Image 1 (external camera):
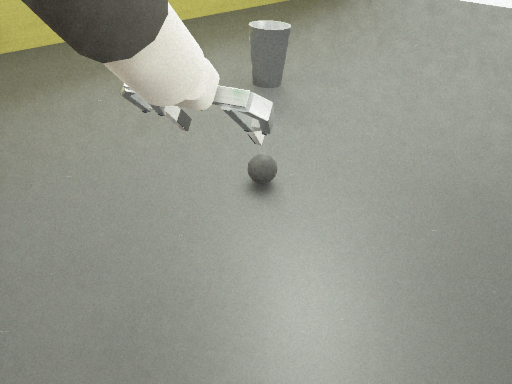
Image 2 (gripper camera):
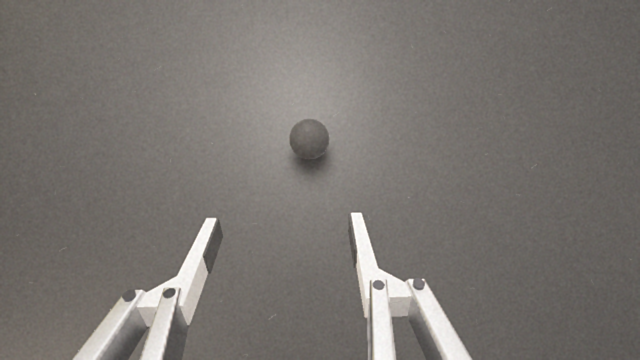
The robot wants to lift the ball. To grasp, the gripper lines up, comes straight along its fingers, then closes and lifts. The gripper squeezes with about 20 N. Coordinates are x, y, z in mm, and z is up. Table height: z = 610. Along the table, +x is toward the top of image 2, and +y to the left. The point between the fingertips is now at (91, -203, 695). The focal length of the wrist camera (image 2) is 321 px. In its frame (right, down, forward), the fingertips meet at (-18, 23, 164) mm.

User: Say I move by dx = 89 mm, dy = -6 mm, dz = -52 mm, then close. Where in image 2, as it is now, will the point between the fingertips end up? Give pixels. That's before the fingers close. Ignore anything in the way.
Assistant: (305, 119)

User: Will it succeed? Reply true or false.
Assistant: false
